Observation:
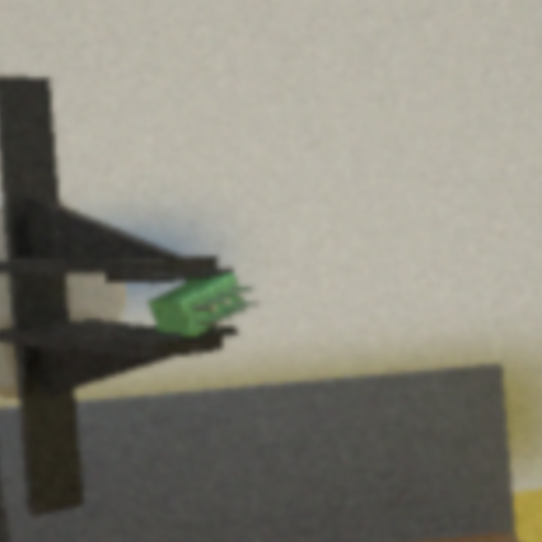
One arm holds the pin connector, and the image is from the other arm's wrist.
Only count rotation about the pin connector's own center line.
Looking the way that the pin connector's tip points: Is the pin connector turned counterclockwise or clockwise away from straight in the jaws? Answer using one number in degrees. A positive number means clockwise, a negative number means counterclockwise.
18.0
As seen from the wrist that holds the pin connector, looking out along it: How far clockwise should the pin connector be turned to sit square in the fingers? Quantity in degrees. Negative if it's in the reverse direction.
-18.0
